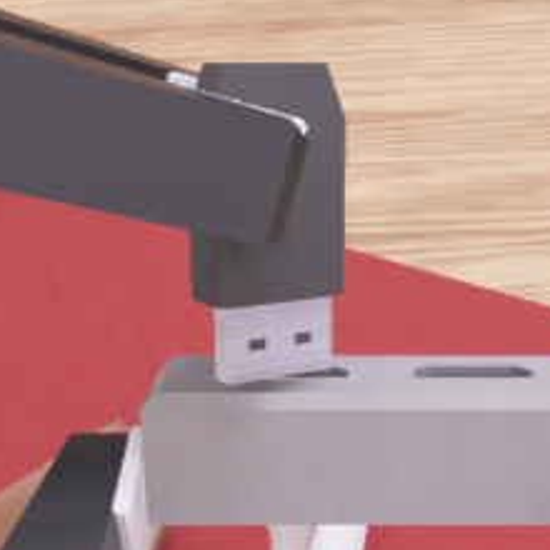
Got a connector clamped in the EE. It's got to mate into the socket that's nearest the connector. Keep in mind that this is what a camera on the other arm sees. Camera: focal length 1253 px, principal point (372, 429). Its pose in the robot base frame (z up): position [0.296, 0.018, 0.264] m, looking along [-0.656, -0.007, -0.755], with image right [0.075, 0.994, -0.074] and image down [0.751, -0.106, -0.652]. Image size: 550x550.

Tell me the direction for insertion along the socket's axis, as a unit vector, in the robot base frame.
[0.48, -0.10, -0.87]

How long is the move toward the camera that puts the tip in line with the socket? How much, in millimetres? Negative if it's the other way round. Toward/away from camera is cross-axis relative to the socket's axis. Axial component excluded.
-5.4

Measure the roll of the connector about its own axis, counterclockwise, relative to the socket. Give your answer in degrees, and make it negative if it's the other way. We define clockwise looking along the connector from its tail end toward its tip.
35.7

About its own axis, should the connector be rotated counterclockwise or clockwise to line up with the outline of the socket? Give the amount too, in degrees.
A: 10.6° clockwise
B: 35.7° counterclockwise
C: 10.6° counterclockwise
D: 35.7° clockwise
D

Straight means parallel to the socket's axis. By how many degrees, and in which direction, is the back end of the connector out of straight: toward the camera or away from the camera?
3.0°, away from the camera

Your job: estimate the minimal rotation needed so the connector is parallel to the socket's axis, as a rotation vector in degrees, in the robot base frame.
[1, 3, 0]

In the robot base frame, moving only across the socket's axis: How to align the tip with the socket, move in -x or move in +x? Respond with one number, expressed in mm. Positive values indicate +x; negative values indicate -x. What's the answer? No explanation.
-4.7

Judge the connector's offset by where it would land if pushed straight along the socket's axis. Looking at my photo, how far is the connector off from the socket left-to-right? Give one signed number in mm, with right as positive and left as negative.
-2.2 mm

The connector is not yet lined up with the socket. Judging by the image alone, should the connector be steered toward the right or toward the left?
Toward the right

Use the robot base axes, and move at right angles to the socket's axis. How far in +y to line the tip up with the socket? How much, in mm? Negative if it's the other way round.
1.9
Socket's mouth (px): (289, 372)
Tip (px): (270, 373)
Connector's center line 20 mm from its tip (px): (268, 200)
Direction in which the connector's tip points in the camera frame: [-0.01, 0.96, 0.29]
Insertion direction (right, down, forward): [0.00, 0.94, 0.34]
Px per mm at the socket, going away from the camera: 2.5
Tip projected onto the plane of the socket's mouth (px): (271, 386)
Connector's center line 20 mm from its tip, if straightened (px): (265, 202)
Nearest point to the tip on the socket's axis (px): (288, 359)
